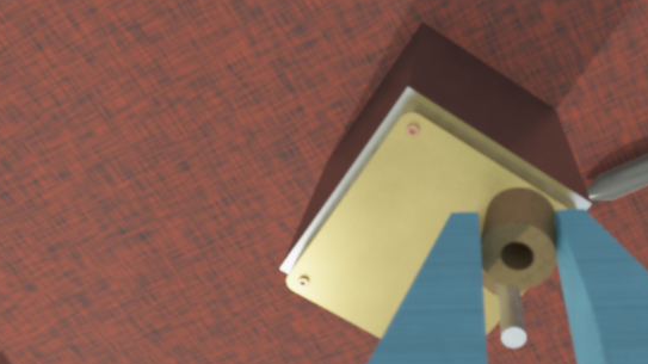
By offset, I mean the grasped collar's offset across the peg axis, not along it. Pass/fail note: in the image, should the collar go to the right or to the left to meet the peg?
To the left
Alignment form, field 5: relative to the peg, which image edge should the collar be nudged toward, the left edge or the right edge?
Left edge
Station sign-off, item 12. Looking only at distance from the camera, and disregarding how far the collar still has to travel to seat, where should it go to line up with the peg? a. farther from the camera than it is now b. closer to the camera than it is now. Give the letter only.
a
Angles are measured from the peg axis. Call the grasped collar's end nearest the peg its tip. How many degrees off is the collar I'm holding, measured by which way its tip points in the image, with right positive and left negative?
8°
